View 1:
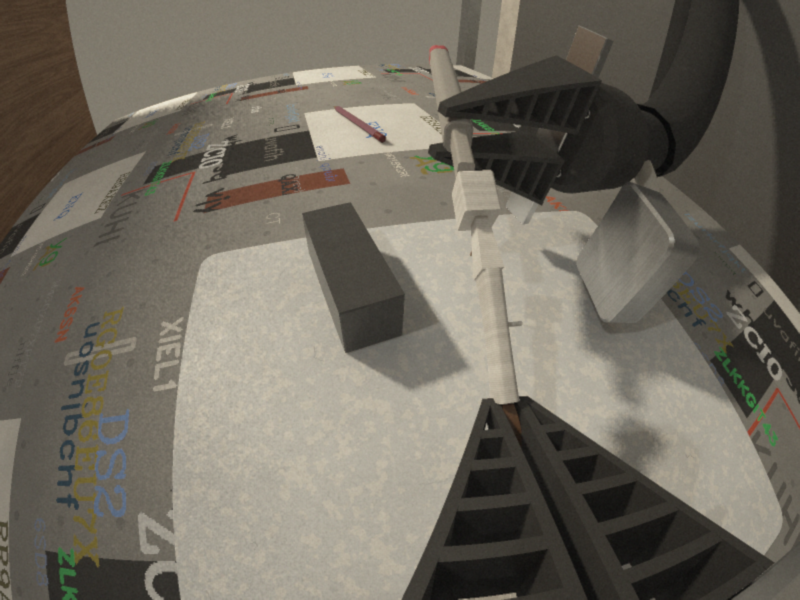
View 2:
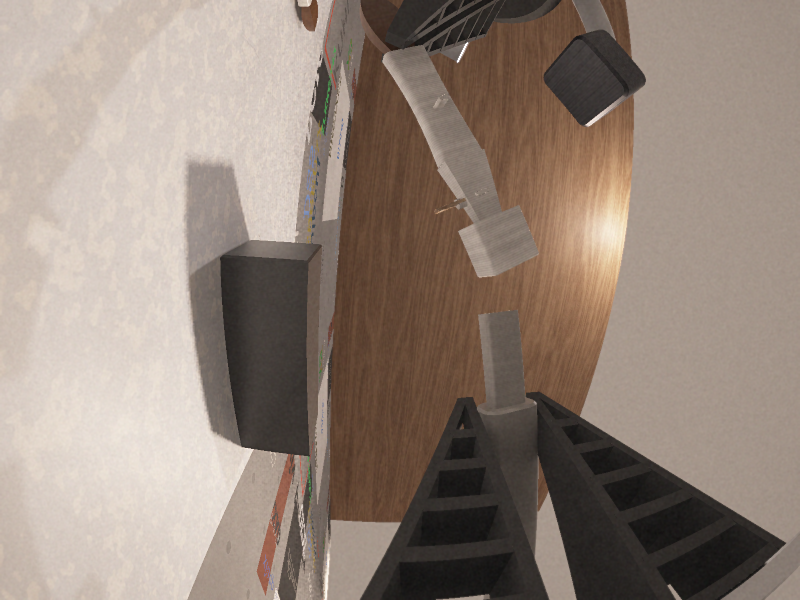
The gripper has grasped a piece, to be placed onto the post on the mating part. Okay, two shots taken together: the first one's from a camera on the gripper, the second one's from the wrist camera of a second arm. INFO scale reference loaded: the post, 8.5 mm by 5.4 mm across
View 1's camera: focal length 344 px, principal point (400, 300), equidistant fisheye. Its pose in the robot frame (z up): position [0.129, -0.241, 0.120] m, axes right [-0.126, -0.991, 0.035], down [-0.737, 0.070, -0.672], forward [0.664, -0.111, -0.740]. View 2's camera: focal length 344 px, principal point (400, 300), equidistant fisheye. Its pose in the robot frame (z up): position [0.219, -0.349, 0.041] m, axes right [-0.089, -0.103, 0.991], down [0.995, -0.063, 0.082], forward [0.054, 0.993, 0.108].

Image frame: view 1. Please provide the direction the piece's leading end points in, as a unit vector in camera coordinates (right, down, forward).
[-0.09, -0.97, 0.22]
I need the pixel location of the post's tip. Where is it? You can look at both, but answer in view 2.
(497, 312)
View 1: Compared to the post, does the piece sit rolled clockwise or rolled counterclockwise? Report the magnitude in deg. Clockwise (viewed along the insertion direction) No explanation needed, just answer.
0°
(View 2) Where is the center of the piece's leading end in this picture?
(508, 266)
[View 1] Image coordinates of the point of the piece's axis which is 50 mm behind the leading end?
(499, 360)
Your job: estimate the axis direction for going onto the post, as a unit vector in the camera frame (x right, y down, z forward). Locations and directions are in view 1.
[0.02, -0.85, 0.53]
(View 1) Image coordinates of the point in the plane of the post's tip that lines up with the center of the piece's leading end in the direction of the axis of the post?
(466, 162)
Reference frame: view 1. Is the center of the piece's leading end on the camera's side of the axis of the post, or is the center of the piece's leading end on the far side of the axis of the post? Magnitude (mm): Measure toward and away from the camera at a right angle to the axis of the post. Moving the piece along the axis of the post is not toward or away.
camera's side, 4.2 mm
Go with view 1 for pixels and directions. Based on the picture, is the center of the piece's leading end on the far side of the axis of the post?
no
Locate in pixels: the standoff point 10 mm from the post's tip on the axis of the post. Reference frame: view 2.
(492, 269)
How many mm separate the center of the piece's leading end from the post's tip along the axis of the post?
10.4 mm
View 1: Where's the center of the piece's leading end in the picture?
(471, 182)
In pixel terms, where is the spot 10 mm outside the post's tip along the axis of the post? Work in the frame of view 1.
(469, 193)
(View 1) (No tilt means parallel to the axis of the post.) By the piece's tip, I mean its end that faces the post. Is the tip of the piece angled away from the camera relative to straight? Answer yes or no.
no
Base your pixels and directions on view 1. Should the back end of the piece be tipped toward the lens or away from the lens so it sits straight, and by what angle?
Toward the lens, 20°
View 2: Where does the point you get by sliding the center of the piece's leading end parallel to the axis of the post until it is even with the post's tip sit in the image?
(514, 310)
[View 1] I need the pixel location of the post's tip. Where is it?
(465, 172)
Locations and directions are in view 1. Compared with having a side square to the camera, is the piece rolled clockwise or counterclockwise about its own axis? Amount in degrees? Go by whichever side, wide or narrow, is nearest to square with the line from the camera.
clockwise, 16°
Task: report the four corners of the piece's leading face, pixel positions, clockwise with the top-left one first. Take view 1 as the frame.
(457, 170), (493, 170), (483, 193), (451, 194)
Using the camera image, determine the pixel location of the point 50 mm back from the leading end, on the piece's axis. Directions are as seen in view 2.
(420, 83)
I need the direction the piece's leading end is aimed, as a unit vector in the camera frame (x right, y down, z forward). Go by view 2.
[0.41, 0.91, 0.10]
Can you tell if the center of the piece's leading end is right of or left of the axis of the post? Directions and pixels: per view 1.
right
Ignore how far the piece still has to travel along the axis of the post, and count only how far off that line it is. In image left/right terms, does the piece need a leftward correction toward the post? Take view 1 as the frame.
Yes
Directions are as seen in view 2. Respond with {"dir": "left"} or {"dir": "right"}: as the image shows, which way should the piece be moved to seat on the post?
{"dir": "left"}
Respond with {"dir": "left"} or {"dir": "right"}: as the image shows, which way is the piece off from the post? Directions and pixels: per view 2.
{"dir": "right"}
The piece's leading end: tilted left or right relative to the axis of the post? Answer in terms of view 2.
right
